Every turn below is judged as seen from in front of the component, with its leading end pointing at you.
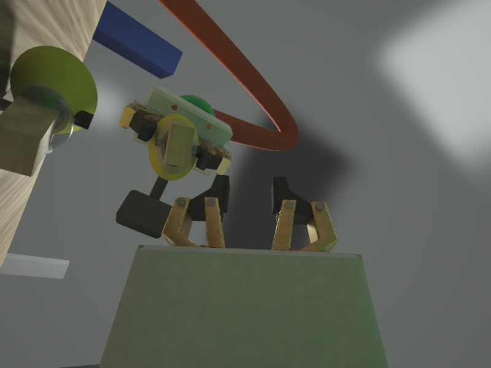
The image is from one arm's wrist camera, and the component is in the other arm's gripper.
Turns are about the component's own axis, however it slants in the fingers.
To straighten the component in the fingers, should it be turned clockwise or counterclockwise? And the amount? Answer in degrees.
16° clockwise
